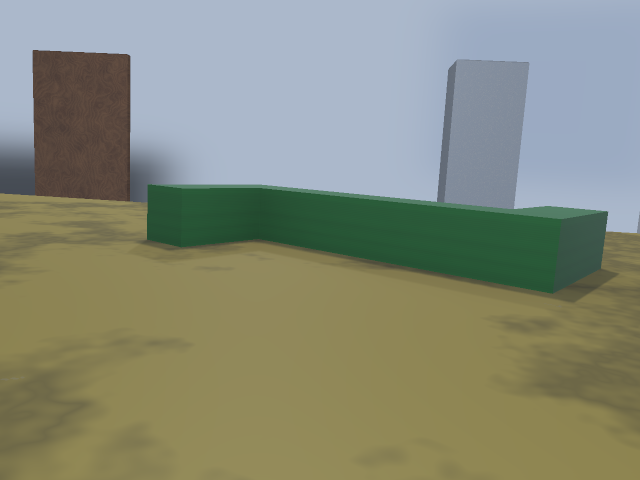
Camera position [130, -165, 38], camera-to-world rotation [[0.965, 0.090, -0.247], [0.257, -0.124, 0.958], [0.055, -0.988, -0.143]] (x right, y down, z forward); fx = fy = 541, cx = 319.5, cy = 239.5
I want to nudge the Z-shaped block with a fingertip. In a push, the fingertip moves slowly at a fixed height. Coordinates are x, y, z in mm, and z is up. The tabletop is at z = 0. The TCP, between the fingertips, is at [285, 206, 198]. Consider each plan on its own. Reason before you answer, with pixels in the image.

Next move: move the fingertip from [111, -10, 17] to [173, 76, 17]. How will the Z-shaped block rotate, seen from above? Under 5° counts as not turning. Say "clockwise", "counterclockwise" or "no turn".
Center of mass: [371, 225]
Path: [390, 239] to [567, 227]
Looking along the push, its line passes 56 mm right of the center of mass.
Pushing on the right turns it counterclockwise.
Answer: counterclockwise

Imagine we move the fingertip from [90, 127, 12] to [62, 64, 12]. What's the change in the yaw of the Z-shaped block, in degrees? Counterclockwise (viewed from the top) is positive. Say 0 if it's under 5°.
Center of mass: [371, 225]
Path: [382, 214] to [300, 220]
Looking along the push, its line passes 31 mm right of the center of mass.
Pushing on the right turns it counterclockwise.
Answer: 19
